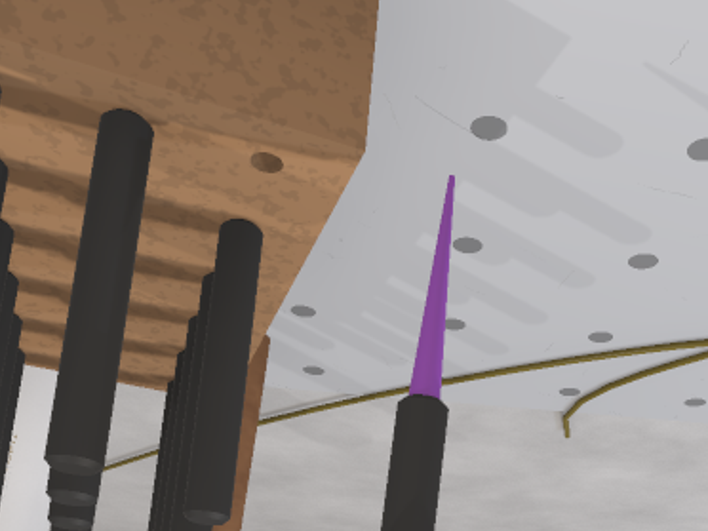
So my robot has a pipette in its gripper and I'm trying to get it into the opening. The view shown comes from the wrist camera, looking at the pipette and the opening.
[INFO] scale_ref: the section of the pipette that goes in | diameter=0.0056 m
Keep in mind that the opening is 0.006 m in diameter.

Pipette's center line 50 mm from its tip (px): (419, 435)
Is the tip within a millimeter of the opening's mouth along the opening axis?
Yes
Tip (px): (452, 176)
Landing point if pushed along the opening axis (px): (452, 175)
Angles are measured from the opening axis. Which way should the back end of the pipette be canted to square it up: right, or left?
It should be canted right.
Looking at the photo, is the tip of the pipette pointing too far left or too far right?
It's pointing too far right.
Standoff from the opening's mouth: 0.2 mm
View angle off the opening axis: 56 degrees
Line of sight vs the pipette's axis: 56 degrees
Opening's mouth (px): (266, 162)
